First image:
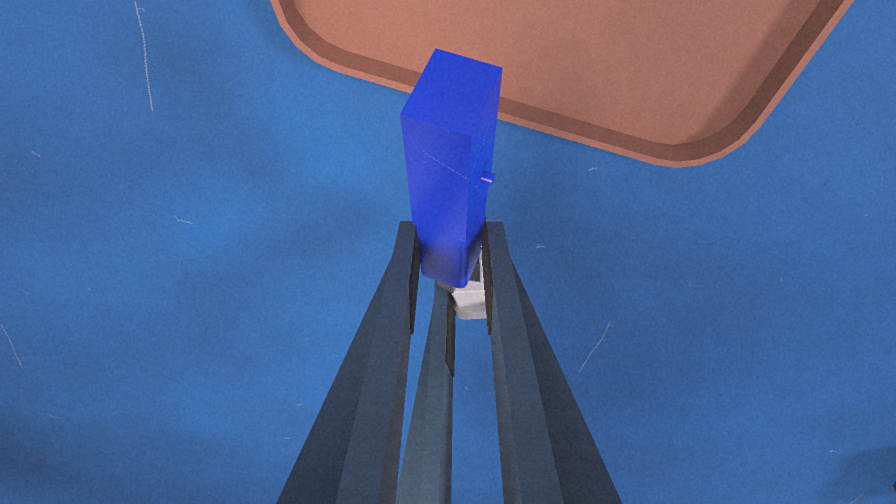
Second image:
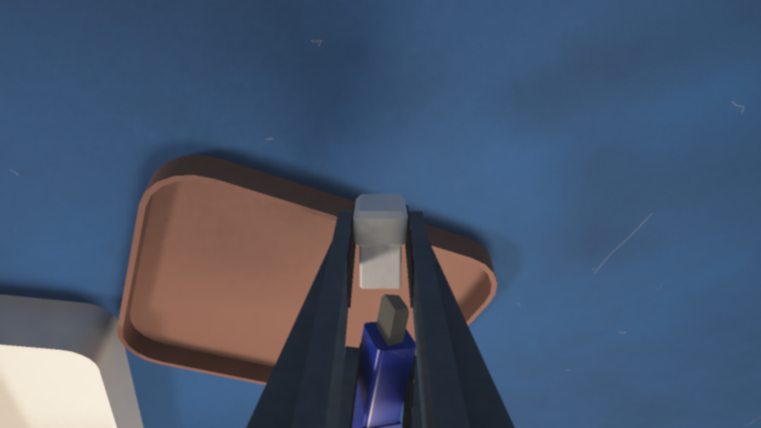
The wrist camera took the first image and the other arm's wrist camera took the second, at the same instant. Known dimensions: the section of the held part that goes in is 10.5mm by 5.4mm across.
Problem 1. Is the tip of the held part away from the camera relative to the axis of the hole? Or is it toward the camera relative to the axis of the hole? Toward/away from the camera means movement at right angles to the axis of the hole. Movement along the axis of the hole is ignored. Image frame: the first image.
Toward
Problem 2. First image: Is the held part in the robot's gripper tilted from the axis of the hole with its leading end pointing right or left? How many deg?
10 degrees left
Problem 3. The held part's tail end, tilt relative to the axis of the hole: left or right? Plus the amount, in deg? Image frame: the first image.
10 degrees right
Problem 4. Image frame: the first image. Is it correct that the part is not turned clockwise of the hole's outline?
No
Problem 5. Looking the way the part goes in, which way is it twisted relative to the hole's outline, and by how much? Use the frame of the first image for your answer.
Clockwise, 21°
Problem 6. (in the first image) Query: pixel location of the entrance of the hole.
(470, 264)
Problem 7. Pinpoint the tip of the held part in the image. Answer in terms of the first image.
(451, 277)
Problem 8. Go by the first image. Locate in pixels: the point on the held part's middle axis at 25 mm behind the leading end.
(451, 237)
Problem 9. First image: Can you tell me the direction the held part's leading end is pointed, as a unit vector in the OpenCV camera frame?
[0.00, 0.44, 0.90]
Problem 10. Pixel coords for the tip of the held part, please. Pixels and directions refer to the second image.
(396, 301)
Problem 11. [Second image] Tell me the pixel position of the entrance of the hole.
(380, 276)
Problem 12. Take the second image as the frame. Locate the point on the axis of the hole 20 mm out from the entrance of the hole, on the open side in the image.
(380, 332)
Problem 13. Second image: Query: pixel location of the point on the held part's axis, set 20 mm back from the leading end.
(385, 355)
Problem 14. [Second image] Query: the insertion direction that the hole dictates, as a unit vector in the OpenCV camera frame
[0.00, -0.95, -0.32]
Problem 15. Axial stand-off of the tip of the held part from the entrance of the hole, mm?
5.6 mm
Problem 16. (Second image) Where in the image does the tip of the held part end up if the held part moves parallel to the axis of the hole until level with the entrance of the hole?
(396, 284)
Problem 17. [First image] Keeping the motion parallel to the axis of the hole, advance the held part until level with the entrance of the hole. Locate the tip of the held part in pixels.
(454, 283)
